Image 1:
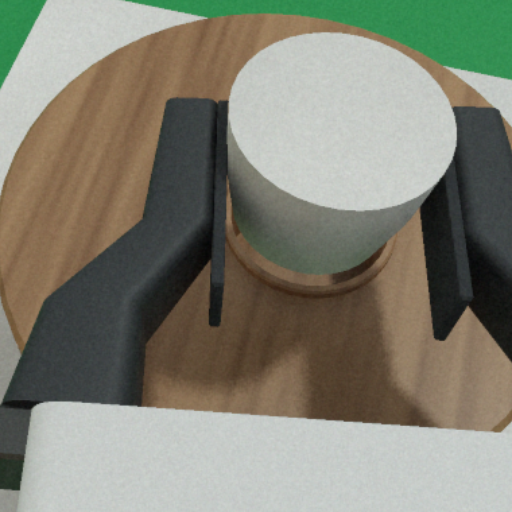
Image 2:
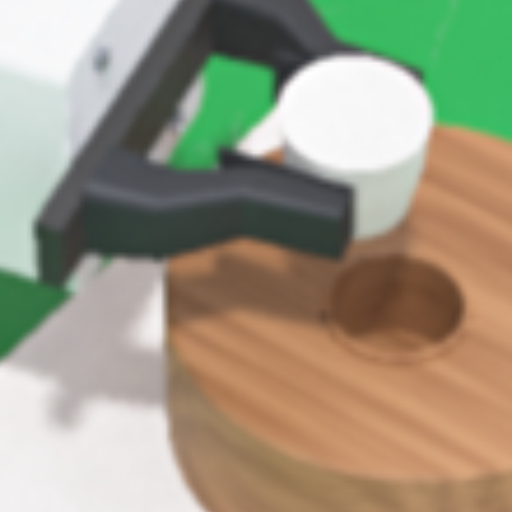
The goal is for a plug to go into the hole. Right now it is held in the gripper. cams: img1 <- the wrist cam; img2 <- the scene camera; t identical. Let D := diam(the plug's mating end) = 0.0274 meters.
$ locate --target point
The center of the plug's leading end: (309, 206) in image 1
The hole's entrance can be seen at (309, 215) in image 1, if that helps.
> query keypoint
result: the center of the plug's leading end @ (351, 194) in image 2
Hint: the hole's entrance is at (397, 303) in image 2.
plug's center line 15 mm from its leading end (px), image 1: (330, 147)
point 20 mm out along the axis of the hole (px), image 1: (325, 150)
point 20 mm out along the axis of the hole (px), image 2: (401, 230)
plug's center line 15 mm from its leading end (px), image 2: (354, 139)
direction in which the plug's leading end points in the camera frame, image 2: [-0.05, 0.51, 0.86]
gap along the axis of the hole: 22.2 mm
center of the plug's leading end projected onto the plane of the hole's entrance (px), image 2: (348, 276)
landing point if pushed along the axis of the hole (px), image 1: (292, 273)

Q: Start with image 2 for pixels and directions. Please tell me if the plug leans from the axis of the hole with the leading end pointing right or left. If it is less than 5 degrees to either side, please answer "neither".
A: neither

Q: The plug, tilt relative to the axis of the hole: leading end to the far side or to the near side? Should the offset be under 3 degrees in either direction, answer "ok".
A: far side

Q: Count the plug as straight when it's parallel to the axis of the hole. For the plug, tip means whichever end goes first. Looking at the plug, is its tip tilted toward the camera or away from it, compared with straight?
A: away

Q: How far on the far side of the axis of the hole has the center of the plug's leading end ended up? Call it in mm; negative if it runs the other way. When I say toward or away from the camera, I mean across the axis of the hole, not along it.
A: +6.8

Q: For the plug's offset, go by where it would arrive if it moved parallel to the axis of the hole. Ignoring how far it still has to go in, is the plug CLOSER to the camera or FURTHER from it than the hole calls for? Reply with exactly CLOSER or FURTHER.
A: FURTHER
